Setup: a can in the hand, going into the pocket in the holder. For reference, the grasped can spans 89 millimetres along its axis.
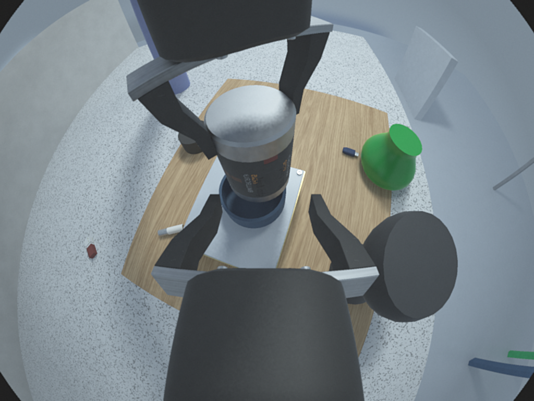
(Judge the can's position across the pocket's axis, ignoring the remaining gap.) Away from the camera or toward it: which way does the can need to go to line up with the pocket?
toward
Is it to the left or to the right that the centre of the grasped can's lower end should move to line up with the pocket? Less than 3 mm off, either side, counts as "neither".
left
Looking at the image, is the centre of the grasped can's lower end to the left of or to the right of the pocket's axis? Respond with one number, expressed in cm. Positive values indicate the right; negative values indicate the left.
1.0
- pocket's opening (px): (251, 188)
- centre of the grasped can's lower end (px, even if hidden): (258, 174)
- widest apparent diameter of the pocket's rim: 62 px
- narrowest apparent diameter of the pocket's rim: 55 px
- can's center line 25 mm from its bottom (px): (256, 161)
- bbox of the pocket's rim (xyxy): [221, 162, 283, 218]
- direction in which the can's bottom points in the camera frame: [0.04, 0.37, 0.93]
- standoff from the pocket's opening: 0.8 cm
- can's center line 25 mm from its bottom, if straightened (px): (256, 161)
